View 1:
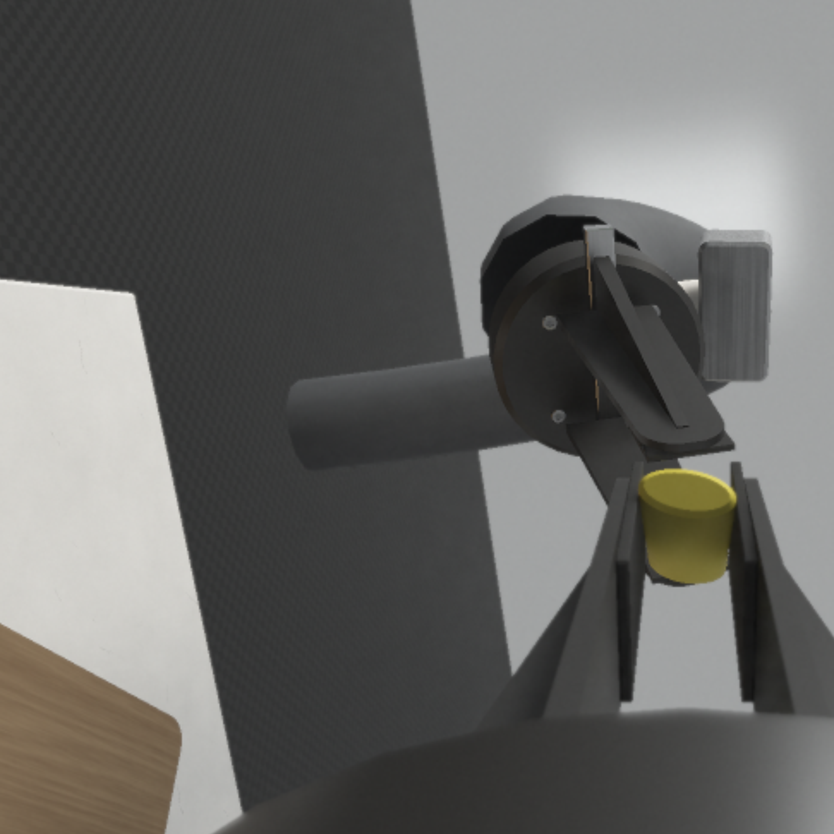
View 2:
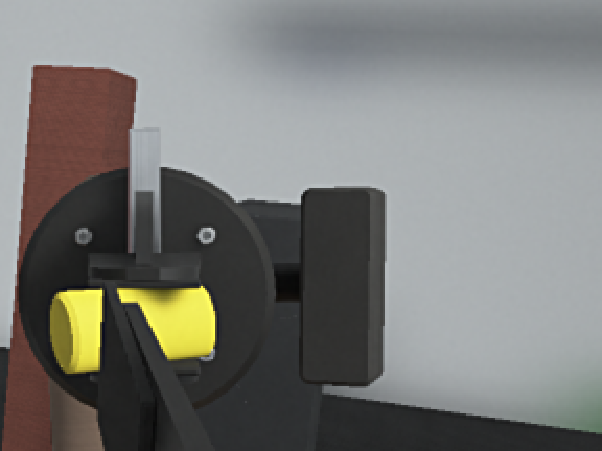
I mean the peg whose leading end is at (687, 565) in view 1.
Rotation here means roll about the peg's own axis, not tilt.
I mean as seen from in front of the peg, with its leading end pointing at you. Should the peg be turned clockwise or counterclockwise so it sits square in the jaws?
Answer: Clockwise
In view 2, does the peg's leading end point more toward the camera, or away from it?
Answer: Toward
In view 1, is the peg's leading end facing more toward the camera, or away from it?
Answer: Away
